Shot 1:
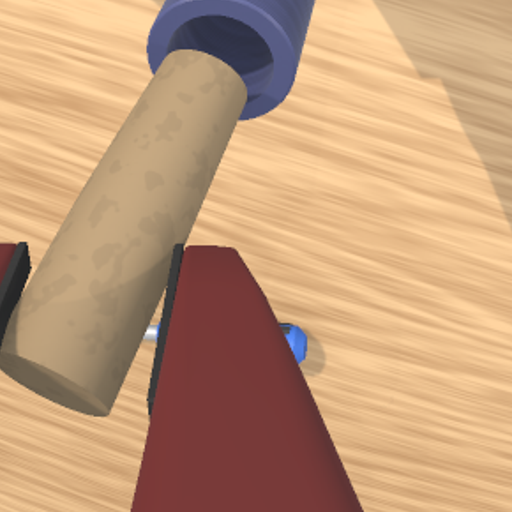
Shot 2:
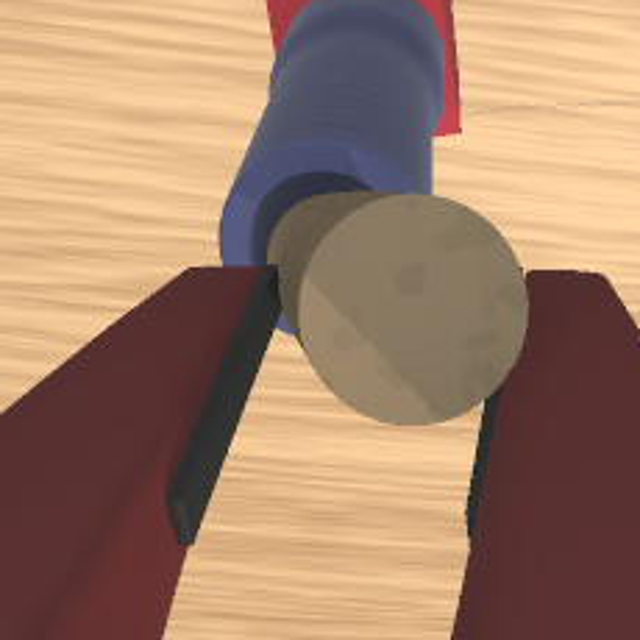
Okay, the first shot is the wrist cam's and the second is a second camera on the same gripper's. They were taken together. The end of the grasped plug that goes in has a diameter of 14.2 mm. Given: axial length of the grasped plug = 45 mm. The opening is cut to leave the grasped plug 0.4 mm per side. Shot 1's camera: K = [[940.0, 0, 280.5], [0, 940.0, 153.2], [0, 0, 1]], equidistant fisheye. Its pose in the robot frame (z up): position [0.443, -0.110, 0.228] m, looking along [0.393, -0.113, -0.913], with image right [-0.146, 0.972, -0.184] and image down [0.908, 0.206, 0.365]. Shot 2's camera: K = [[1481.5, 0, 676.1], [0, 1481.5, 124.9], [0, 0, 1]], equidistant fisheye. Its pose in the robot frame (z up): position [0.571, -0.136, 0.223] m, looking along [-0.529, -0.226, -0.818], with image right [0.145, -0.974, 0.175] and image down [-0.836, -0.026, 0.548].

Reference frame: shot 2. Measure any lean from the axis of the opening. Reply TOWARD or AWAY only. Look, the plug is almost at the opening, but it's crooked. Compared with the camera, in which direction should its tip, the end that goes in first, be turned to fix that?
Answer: TOWARD

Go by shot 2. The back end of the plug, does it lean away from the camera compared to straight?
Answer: No

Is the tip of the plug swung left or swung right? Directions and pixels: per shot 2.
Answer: It's swung left.

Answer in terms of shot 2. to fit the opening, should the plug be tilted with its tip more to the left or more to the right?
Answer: right

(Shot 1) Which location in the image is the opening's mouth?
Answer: (219, 62)

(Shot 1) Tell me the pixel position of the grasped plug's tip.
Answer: (204, 81)

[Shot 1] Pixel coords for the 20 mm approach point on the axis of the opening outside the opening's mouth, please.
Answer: (184, 155)

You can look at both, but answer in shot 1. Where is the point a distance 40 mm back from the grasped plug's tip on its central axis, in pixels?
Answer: (68, 345)

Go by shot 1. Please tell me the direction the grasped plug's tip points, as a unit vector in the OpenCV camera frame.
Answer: [0.35, -0.78, 0.52]

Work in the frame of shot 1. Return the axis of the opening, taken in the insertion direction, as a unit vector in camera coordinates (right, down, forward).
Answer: [0.16, -0.63, 0.76]

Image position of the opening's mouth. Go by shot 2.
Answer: (324, 244)

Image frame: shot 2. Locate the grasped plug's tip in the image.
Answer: (331, 258)

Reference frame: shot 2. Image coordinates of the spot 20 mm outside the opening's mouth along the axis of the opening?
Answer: (307, 327)

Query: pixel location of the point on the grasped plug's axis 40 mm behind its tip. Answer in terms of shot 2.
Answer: (401, 302)

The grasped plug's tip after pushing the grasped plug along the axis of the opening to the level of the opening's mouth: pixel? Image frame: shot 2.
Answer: (335, 242)

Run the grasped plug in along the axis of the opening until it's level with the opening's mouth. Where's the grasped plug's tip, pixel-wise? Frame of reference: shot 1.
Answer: (212, 62)

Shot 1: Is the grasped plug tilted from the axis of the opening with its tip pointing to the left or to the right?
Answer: Right

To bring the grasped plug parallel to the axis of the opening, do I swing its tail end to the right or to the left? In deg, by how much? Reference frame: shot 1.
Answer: Right, 6°
